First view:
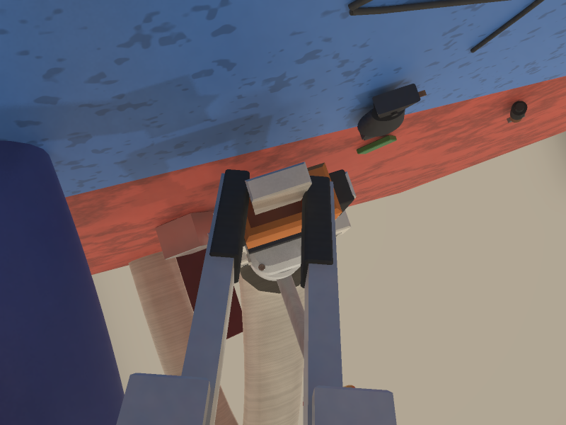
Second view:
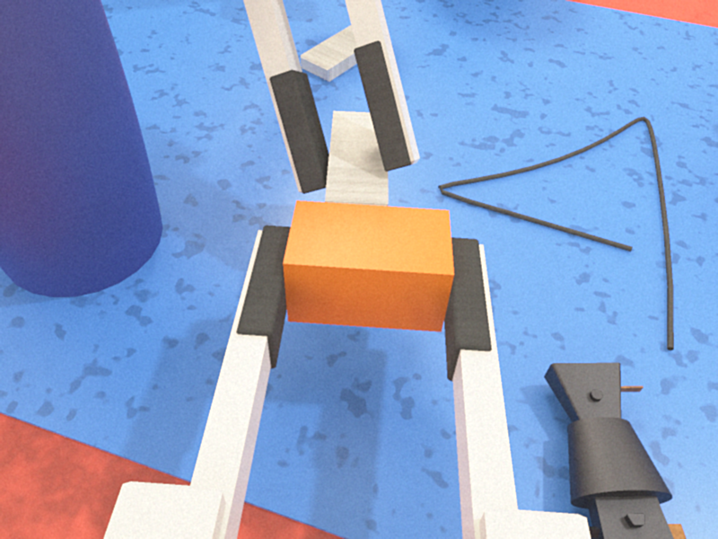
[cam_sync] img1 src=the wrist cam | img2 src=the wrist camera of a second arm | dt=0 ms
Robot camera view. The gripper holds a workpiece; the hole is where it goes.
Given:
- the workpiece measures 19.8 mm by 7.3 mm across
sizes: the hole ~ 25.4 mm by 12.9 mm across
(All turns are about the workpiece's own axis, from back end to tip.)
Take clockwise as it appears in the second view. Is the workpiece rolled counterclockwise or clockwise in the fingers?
clockwise

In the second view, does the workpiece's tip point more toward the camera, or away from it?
toward

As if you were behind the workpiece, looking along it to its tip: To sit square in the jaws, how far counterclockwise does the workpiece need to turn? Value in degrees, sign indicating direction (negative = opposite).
-22
